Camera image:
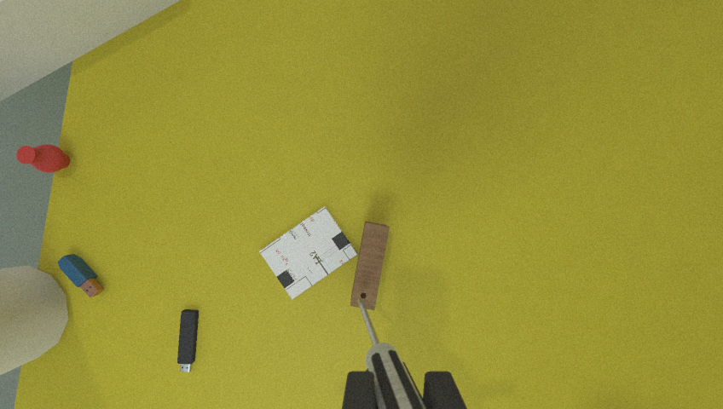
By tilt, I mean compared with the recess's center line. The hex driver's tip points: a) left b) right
a

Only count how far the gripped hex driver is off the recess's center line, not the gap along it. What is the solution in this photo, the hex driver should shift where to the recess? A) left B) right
B
